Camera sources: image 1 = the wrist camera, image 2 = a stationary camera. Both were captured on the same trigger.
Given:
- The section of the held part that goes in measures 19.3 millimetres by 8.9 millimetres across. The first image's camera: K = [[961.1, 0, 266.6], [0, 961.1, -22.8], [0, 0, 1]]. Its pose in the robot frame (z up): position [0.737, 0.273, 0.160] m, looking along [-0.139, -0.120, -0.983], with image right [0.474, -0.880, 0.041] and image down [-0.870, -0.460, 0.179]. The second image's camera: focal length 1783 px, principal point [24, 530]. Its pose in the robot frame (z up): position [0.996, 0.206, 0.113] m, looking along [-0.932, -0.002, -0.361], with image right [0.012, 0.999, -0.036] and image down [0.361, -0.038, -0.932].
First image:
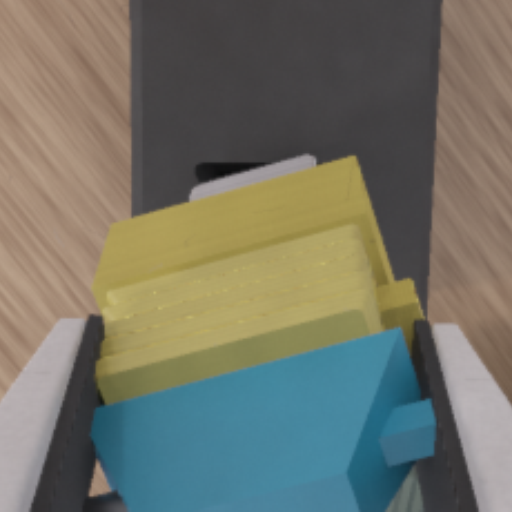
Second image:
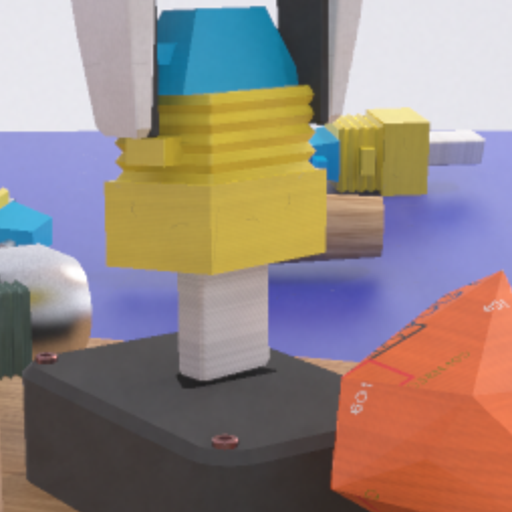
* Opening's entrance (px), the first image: [259, 192]
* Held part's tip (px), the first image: [260, 194]
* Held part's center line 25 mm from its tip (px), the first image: [258, 289]
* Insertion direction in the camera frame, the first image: [-0.04, -0.18, 0.98]
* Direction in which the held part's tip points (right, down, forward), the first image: [0.00, -0.26, 0.96]
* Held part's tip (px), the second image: [218, 370]
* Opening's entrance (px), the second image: [218, 374]
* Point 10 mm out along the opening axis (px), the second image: [219, 319]
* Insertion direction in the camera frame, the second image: [0.04, 0.93, 0.36]
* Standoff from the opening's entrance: 1 mm
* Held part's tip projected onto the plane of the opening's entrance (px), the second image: [218, 374]
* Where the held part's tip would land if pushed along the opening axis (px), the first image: [260, 192]
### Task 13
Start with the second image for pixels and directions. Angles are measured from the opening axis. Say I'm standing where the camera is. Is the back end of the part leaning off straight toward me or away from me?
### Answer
Away
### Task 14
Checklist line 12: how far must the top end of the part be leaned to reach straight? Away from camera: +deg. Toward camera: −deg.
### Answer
-5°
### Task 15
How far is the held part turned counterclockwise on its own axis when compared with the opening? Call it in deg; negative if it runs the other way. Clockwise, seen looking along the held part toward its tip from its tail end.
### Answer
18
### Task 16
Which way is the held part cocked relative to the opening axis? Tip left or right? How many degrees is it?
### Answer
1° right
